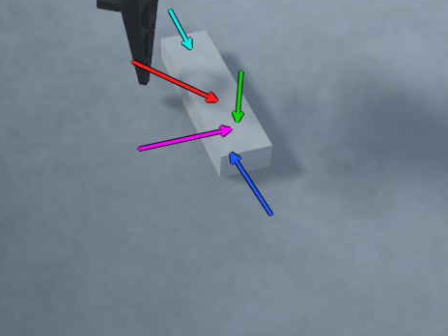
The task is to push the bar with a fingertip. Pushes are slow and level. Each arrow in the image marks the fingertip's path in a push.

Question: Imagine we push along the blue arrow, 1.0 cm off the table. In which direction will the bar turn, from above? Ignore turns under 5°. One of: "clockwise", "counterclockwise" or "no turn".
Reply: no turn
